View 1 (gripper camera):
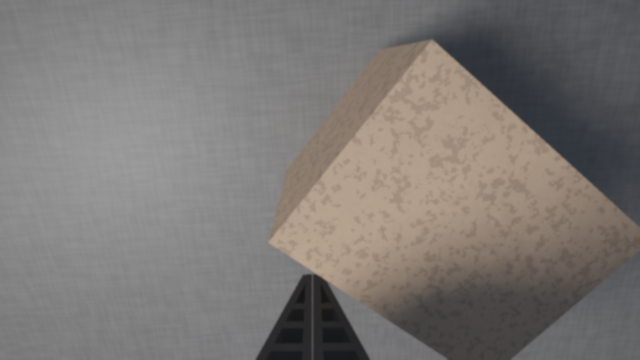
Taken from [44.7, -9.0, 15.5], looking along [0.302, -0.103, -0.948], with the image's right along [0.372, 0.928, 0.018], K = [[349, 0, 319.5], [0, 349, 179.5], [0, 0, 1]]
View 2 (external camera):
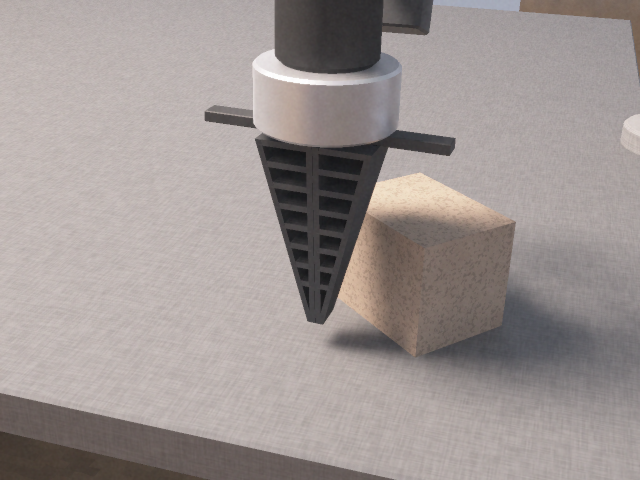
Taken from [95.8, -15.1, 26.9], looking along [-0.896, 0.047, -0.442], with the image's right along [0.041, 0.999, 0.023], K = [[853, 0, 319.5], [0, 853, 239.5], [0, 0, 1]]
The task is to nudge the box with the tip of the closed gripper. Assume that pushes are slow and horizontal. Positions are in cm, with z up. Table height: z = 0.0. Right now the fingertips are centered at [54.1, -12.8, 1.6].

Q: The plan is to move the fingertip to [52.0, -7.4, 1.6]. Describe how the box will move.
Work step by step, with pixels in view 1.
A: The push goes from [312, 290] to [408, 211].
In view 1, it goes mostly right.
The center of mass is at [425, 196]. Projected to the push's height, it's at [411, 180].
The push's line passes below the center of mass.
Pushing right, below the center of mass, turns it counterclockwise.
Answer: It slides, and turns counterclockwise by about 30° (seen from above).

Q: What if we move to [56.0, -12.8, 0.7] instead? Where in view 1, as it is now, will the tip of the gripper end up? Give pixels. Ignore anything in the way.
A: [326, 307]

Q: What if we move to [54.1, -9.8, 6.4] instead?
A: [396, 351]
